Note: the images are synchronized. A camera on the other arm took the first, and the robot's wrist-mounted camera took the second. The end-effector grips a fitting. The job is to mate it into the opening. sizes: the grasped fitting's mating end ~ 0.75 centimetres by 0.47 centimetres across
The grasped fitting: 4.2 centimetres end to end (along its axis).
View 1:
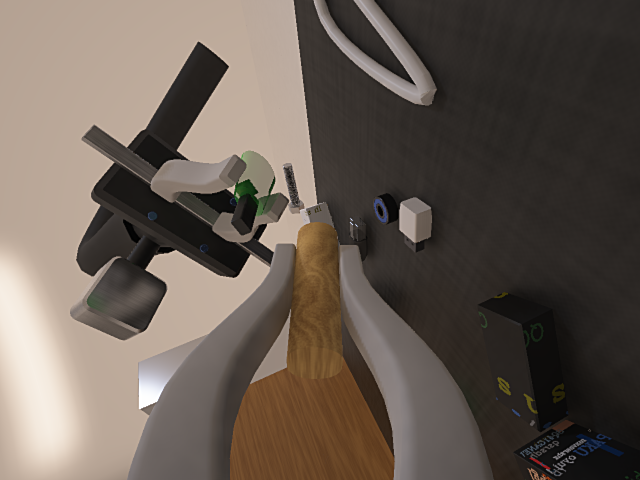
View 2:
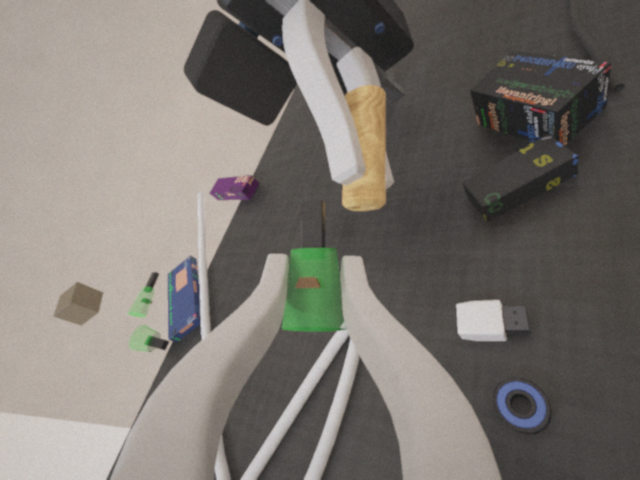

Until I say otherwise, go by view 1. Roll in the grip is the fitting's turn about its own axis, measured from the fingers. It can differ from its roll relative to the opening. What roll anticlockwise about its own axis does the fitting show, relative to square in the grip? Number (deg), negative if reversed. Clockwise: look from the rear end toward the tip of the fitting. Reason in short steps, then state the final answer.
Across its tip, its midline runs from [235, 219] to [246, 234]
Square in the fingers, that would run from [232, 221] to [249, 233]
So it's rolled about 16° anticlockwise
So: 16
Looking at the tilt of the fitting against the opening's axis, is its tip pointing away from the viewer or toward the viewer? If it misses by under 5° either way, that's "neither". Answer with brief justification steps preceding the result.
Tip at [241, 227]
30 mm back along its center line: [254, 184]
If it were straight, that would be at [253, 181]
The difference has a component of 2.7 px away from the viewer
At about 1.92 px/mm, that's 2.7 / 1.92 = 1.4 mm
Its rear end leans asin(1.4 / 30) = 3° that way, so its tip points toward the viewer
So: neither
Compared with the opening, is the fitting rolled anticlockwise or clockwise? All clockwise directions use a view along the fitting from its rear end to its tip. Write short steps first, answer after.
Across its tip, its midline runs from [235, 219] to [246, 234]
Matched to the opening, that would run from [239, 219] to [242, 235]
So it's rolled about 27° clockwise
So: Clockwise
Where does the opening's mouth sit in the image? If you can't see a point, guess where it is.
[317, 238]
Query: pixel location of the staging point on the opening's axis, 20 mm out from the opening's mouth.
[318, 204]
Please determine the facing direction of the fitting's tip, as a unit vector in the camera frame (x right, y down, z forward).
[-0.01, 0.65, -0.76]
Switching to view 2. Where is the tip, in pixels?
[313, 202]
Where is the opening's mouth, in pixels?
[364, 207]
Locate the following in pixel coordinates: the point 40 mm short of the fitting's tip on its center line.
[313, 323]
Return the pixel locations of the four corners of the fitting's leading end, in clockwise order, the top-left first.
[300, 201], [322, 199], [325, 203], [304, 204]
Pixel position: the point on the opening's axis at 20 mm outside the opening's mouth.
[363, 257]
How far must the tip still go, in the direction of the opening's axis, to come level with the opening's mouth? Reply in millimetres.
3.2 mm
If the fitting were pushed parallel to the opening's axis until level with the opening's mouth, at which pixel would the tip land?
[313, 192]
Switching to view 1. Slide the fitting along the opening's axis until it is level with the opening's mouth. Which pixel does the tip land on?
[239, 233]
